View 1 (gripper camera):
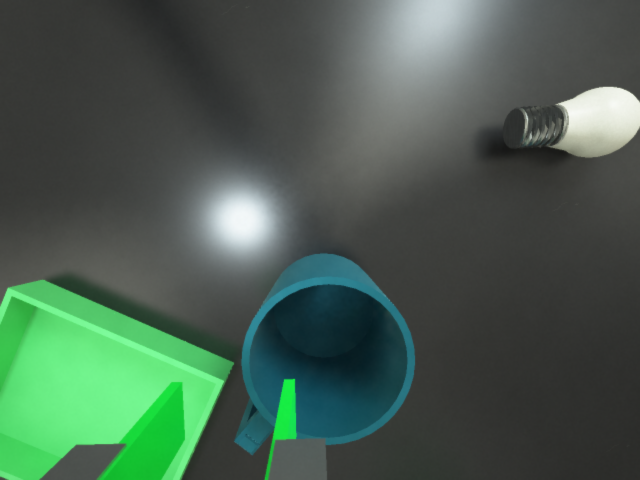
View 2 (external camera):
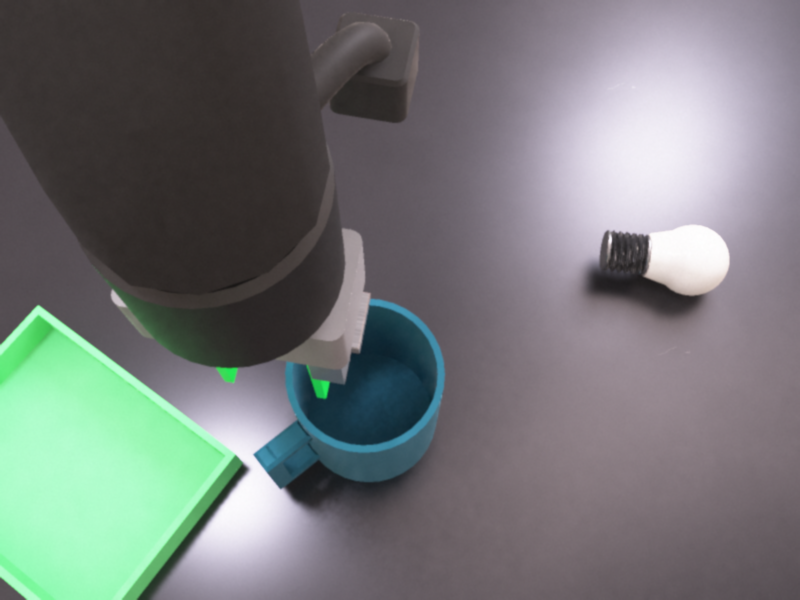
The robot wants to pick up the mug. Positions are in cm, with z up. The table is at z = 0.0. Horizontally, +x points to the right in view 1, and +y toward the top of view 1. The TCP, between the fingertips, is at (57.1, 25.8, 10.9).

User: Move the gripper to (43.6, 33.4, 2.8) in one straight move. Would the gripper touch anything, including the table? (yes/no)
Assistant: no

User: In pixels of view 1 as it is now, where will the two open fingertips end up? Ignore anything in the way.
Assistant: (16, 217) and (81, 216)

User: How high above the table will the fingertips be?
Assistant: 2.8 cm
